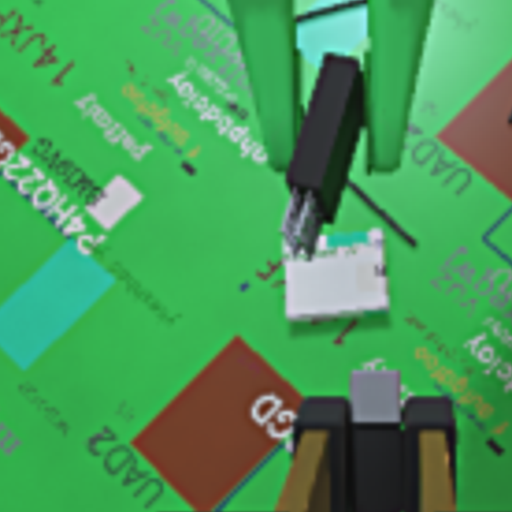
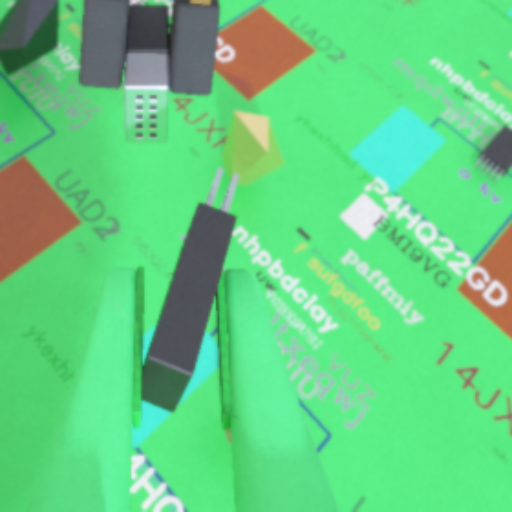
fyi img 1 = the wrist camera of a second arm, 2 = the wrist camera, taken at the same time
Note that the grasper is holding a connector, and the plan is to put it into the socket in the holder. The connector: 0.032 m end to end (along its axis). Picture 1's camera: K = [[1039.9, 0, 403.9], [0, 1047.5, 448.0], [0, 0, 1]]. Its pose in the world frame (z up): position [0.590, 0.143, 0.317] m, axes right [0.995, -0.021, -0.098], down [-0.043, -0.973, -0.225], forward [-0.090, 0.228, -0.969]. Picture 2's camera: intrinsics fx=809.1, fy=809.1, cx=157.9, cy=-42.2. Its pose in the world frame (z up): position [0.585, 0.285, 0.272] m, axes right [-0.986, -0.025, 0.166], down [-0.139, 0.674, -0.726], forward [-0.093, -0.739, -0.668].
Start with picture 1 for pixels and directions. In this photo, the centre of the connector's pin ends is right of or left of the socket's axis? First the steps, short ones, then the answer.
Tip at (296, 247), socket at (373, 379)
Gap along the axis ≈ 20.8 mm
Pushed straight in, it lands at (298, 371)
Its miss has a component of 75.2 px left
Scale that way ≈ 6.04 px/mm
Offset = 75.2 / 6.04 = 12.5 mm
Answer: Left

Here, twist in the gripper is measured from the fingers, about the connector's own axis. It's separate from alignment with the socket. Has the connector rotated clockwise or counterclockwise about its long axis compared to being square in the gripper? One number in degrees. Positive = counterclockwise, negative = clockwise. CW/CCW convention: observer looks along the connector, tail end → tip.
-10

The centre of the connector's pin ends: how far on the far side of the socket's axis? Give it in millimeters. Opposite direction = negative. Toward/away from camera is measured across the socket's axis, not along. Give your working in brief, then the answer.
Picture 1: tip at (296, 247), socket at (373, 379)
Picture 2: tip at (221, 189), socket at (146, 117)
Let g be the gap along the axis, d the offset away from picture 1's camera, and s the offset to the right in picture 1
s ≈ -12.4 mm
In picture 1 it looks 21.8 mm out along the axis: 0.98 g - 0.21 d - 0.01 s = 21.8
In picture 2 it looks 11.1 mm out along the axis: 0.75 g + 0.66 d + 0.01 s = 11.1
Solving: g = 20.7 mm, d = -6.5 mm
Answer: -6.5

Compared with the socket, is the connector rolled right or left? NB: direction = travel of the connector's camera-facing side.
Left

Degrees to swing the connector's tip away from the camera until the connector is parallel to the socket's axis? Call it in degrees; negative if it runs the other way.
2

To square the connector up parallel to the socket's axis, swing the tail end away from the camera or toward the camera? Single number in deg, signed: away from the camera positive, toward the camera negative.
-2

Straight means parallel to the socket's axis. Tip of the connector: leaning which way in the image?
Left

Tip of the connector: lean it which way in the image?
Right
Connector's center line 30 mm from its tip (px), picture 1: (345, 86)
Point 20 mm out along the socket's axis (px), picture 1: (370, 264)
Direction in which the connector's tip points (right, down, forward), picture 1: [-0.26, 0.95, -0.19]
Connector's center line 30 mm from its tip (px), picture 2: (165, 373)
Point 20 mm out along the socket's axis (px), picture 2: (143, 209)
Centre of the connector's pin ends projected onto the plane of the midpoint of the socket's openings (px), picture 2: (215, 93)

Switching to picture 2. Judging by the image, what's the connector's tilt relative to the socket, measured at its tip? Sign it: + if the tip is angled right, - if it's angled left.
17°
